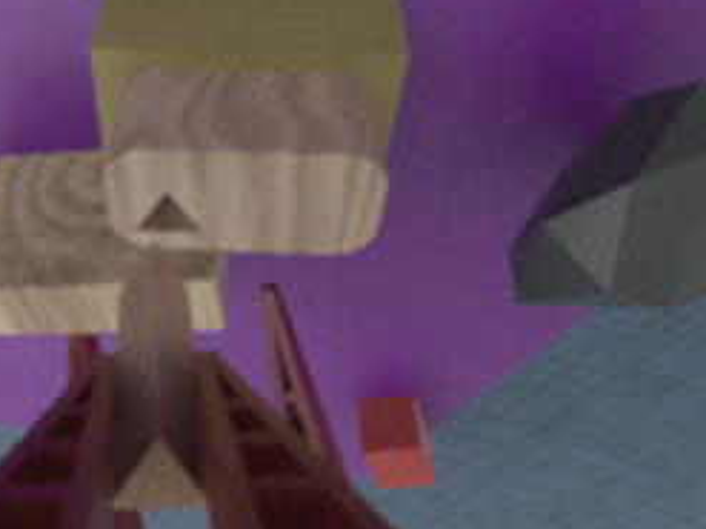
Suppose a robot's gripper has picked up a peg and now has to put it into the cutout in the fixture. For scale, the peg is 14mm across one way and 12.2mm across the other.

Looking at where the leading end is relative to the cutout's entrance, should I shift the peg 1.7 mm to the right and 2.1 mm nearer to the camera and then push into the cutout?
No. That move goes the wrong way. Tilt the peg's back end 4 degrees to the left and 25 degrees further from the camera, pivoting on its leading end. Move the peg 1.7 mm to the right and 2.1 mm further from the camera. Then slide it straight in.
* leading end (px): (154, 275)
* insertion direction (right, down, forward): [0.07, -0.74, 0.66]
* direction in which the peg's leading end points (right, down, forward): [-0.03, -0.39, 0.92]
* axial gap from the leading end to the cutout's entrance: 16.7 mm
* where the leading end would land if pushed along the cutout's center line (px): (161, 211)
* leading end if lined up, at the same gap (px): (161, 282)
